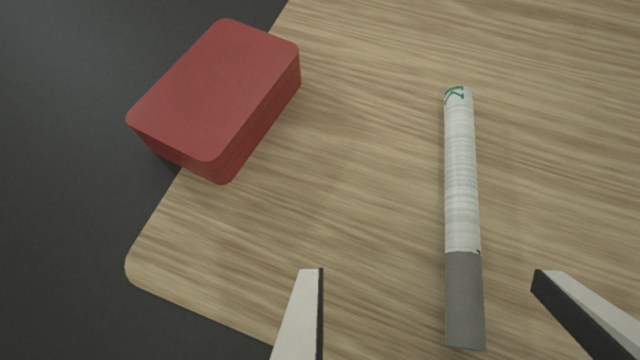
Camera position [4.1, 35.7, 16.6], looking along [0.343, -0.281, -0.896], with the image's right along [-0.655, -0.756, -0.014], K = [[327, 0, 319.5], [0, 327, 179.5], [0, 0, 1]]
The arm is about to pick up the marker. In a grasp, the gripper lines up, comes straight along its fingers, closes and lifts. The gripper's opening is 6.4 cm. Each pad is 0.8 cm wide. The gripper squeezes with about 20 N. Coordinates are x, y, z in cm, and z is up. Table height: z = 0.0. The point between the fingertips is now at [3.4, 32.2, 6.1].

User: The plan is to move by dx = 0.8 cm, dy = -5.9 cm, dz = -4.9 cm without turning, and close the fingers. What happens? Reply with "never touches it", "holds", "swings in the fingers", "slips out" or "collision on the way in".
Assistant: holds

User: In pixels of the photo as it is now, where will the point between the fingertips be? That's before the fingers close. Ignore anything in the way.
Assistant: [464, 203]

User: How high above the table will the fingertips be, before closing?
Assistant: 1.2 cm
